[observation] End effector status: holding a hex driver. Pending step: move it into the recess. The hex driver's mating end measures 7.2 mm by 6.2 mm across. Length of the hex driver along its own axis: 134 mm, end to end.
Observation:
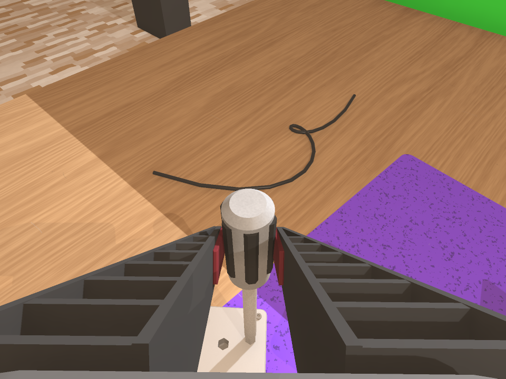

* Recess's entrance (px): [223, 343]
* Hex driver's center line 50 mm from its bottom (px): [249, 305]
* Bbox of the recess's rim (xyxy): [217, 338, 228, 349]
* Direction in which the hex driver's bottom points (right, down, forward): [0.01, 0.67, 0.74]
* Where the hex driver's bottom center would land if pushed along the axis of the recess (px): [250, 339]
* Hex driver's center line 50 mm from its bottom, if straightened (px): [251, 306]
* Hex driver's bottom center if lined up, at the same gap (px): [223, 343]
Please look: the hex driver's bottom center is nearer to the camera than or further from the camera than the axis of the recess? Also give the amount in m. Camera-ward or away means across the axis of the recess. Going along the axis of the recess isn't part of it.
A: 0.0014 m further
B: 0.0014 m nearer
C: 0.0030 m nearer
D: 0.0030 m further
A
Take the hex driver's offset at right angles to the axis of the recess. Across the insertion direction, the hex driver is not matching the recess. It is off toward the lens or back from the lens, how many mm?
Back from the lens, 1.4 mm.
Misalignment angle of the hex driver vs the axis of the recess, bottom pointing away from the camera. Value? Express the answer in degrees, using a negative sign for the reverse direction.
-1
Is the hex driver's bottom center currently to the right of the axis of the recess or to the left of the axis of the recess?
Right
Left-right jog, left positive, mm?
17.1 mm
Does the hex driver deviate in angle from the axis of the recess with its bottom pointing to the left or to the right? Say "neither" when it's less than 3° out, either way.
neither
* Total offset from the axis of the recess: 0.0172 m
